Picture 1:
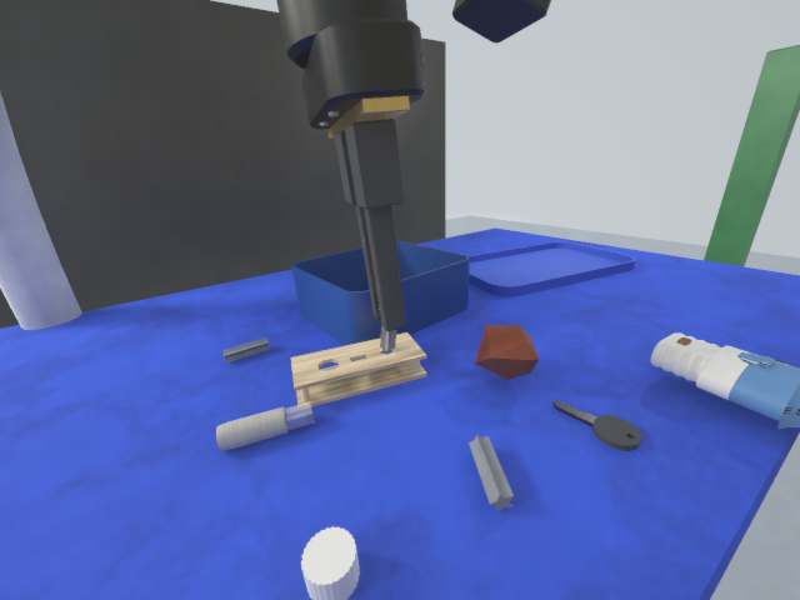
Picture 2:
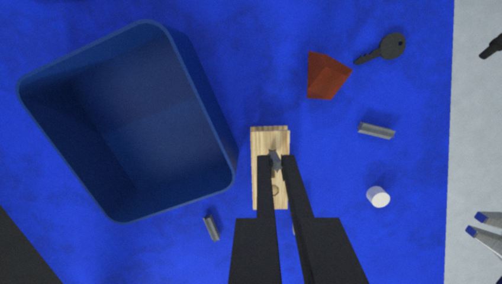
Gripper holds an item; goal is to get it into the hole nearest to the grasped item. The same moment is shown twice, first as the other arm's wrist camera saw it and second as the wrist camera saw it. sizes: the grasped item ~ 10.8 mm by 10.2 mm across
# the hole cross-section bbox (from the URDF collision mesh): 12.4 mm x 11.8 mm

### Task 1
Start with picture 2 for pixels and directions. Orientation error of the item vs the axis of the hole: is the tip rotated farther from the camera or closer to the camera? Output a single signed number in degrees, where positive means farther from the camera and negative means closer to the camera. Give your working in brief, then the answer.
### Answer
Tip at (272,154)
30 mm back along its center line: (276,164)
If it were straight, that would be at (274,168)
The difference has a component of 3.6 px closer to the camera
At about 1.06 px/mm, that's 3.6 / 1.06 = 3.4 mm
Its rear end leans asin(3.4 / 30) = 7° that way, so its tip points farther from the camera
Final answer: 7
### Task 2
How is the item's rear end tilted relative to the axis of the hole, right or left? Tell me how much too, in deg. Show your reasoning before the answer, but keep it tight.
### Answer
Tip at (272,154)
30 mm back along its center line: (276,164)
If it were straight, that would be at (274,168)
The difference has a component of 2.3 px right
At about 1.19 px/mm, that's 2.3 / 1.19 = 1.9 mm
Its rear end leans asin(1.9 / 30) = 4° that way, so its tip points left
Final answer: Right, 4°
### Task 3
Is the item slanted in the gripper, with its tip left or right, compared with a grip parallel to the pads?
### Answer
Left
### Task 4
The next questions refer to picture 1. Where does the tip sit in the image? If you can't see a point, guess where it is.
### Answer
(387,346)
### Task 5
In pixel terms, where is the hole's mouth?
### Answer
(387,351)
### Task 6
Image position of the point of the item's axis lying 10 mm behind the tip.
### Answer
(388,334)
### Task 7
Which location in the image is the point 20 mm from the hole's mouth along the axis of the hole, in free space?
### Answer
(385,326)
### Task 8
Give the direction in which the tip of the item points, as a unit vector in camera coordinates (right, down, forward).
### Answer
[-0.08, 0.92, 0.38]
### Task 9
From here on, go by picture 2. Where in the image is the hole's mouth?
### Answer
(272,153)
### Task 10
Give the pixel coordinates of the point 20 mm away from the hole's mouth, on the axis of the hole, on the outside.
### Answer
(274,162)
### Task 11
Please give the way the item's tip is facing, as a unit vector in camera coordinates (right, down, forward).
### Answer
[-0.03, -0.23, 0.97]
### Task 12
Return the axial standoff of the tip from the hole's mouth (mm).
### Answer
3.2 mm
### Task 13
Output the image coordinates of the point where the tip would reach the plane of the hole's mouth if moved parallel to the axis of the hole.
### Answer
(271,153)
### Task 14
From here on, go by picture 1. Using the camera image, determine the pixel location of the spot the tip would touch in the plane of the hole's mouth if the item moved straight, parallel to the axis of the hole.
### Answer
(387,350)
